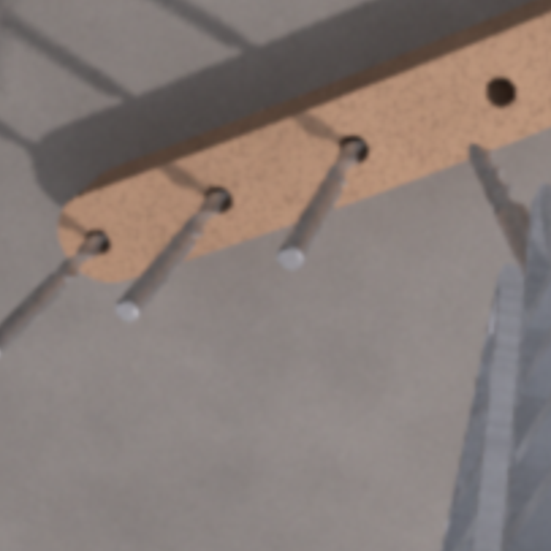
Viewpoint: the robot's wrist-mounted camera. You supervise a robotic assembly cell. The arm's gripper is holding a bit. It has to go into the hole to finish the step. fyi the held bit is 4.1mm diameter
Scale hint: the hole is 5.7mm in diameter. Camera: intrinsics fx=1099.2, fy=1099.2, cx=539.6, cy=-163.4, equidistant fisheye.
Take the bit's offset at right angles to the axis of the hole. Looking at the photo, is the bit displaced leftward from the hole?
Yes
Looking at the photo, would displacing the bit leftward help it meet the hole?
No
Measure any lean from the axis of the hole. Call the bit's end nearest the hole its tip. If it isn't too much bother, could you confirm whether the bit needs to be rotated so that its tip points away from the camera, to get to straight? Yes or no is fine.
No
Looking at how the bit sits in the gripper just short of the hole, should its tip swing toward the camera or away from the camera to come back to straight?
Its tip should swing 10° toward the camera.
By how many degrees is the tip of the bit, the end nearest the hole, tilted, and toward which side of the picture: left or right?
10° to the left
